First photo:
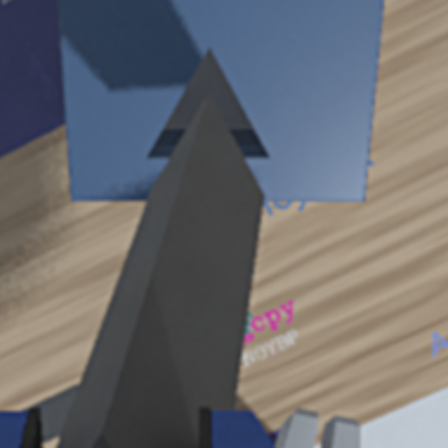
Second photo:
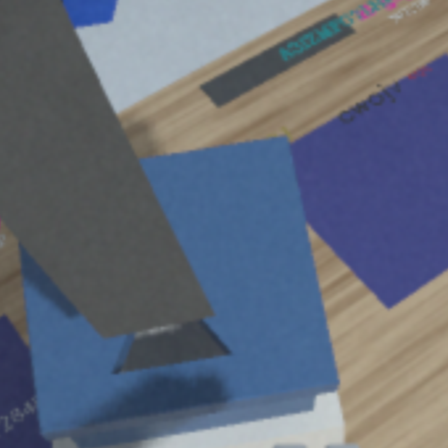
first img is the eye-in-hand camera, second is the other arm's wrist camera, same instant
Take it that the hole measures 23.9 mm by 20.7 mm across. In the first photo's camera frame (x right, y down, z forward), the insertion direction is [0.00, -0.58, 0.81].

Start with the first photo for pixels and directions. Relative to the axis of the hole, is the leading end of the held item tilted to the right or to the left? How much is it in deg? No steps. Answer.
Right, 6°
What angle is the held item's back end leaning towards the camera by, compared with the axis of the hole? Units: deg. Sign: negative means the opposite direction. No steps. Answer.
0
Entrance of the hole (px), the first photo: (208,122)
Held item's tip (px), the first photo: (207,160)
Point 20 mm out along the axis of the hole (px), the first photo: (210,159)
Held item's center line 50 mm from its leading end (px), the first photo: (173,288)
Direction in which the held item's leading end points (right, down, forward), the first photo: [0.11, -0.58, 0.81]
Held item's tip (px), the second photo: (154,296)
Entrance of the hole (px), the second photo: (166,330)
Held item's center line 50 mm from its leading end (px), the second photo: (81,181)
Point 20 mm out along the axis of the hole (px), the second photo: (157,296)
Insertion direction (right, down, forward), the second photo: [-0.04, 0.38, 0.92]
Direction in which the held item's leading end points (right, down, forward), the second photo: [0.06, 0.36, 0.93]
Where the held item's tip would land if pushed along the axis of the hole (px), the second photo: (164,331)
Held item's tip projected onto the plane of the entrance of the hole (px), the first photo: (206,122)
